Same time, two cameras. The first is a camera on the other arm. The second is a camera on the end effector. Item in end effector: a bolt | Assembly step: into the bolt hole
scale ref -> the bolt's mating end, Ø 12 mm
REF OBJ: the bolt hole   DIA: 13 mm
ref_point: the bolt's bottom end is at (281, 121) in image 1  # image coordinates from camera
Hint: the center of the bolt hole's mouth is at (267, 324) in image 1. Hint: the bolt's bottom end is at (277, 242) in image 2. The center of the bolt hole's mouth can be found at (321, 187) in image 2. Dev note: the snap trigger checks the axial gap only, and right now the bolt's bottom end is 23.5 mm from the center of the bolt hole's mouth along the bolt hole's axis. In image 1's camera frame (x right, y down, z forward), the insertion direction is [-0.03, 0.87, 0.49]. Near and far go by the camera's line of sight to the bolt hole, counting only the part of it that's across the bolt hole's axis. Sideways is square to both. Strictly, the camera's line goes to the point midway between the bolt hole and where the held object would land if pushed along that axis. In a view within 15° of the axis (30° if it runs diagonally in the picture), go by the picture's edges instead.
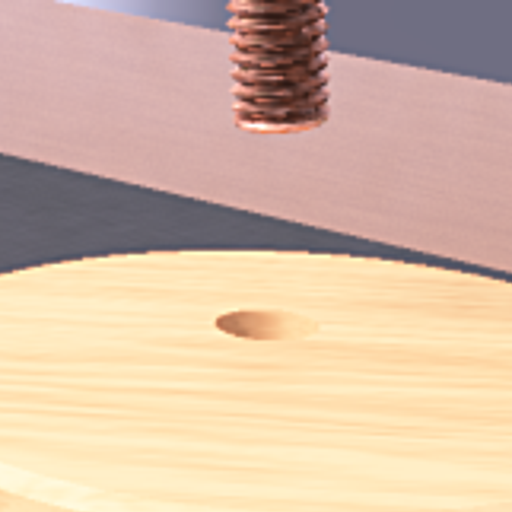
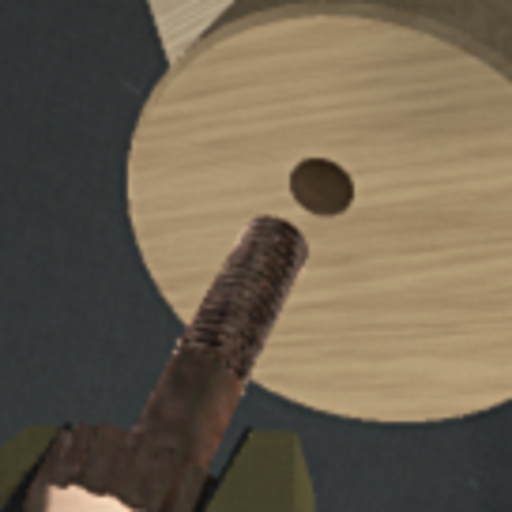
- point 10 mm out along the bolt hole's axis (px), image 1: (271, 243)
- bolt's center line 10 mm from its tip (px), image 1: (278, 34)
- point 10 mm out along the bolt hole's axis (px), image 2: (306, 218)
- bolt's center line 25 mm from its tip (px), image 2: (218, 351)
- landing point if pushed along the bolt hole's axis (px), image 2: (315, 166)
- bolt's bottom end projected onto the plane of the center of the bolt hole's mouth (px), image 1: (271, 314)

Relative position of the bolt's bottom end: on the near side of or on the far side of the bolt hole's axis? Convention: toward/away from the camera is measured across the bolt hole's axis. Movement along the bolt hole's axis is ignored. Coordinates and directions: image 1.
far side

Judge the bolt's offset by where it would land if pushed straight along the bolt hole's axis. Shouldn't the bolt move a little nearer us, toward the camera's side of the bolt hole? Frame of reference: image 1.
Yes

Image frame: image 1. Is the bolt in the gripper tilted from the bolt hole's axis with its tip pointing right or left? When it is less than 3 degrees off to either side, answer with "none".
right

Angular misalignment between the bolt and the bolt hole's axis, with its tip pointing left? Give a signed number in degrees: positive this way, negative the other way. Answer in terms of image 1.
-5

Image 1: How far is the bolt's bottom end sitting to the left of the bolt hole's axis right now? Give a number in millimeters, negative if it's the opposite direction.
0
